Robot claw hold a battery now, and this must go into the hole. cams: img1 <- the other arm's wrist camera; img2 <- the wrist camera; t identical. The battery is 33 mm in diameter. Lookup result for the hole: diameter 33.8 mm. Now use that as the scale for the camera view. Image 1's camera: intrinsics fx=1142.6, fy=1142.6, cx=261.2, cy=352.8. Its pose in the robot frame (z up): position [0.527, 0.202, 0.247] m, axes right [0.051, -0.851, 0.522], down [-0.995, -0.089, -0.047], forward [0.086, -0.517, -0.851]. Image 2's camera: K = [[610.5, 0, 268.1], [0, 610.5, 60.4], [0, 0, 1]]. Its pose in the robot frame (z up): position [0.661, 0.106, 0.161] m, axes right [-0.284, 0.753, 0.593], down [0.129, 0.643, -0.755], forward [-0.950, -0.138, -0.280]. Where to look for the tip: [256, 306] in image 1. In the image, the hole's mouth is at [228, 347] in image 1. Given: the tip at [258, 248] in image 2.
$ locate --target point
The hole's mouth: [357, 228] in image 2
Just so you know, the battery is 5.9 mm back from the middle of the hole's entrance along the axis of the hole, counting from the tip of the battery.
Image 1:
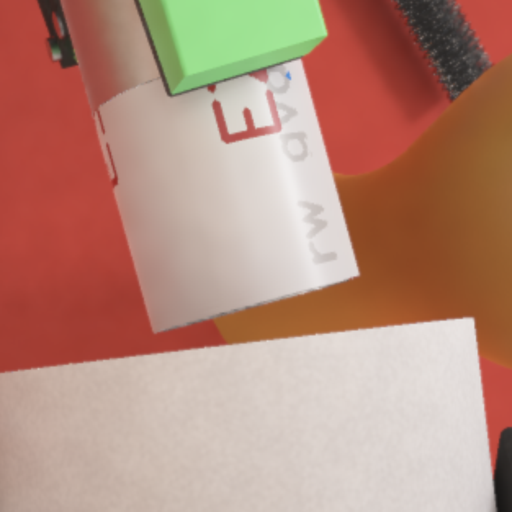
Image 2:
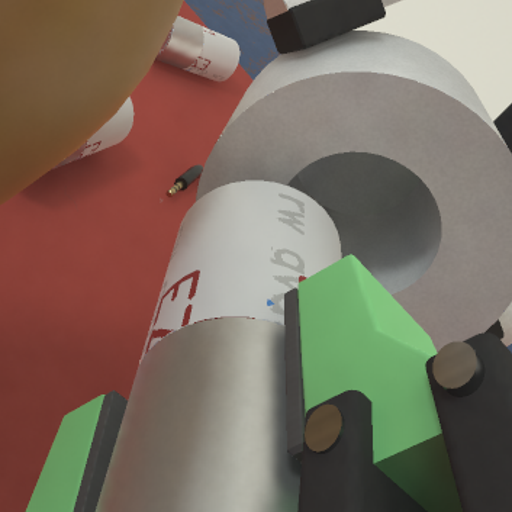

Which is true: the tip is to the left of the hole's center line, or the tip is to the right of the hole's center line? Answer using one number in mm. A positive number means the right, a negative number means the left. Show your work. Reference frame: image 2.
Tip at [258, 248], hole at [357, 228]
Gap along the axis ≈ 5.9 mm
Pushed straight in, it lands at [263, 233]
Its miss has a component of 92.2 px to the left
Scale that way ≈ 4.83 px/mm
Offset = 92.2 / 4.83 = 19.1 mm
Final answer: -19.1

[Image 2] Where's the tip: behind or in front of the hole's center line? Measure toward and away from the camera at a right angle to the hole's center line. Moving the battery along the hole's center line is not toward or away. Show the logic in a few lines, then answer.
Image 2: tip at [258, 248], hole at [357, 228]
Image 1: tip at [256, 306], hole at [228, 347]
Let g be the gap along the axis, d the offset away from image 2's camera, and s the offset to the right in image 2
s ≈ -19.1 mm
In image 2 it looks 5.0 mm out along the axis: 0.5 g + 0.86 d + 0.13 s = 5.0
In image 1 it looks 5.8 mm out along the axis: 1.0 g + 0.01 s = 5.8
Solving: g = 6.0 mm, d = 5.2 mm
Final answer: Behind

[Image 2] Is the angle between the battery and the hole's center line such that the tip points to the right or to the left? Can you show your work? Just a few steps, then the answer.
Tip at [258, 248]
30 mm back along its center line: [245, 376]
If it were straight, that would be at [227, 355]
The difference has a component of 20.1 px to the right
At about 6.41 px/mm, that's 20.1 / 6.41 = 3.1 mm
Its back end leans asin(3.1 / 30) = 6° that way, so its tip points to the left
Final answer: Left

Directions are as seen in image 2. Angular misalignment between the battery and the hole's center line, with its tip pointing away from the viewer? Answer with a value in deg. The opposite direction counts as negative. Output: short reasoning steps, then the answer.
If it were straight, the battery would be seen about 33° from end-on
It's seen about 40° from end-on
Its back end leans 40 - 33 = 7° away from the viewer, so its tip points toward the viewer
Final answer: -7
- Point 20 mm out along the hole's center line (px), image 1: [211, 203]
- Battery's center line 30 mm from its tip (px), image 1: [205, 118]
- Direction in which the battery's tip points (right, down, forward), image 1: [0.27, 0.96, 0.04]
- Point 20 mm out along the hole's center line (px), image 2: [356, 287]
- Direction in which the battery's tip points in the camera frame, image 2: [0.05, -0.38, 0.92]
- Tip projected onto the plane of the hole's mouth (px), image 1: [261, 344]
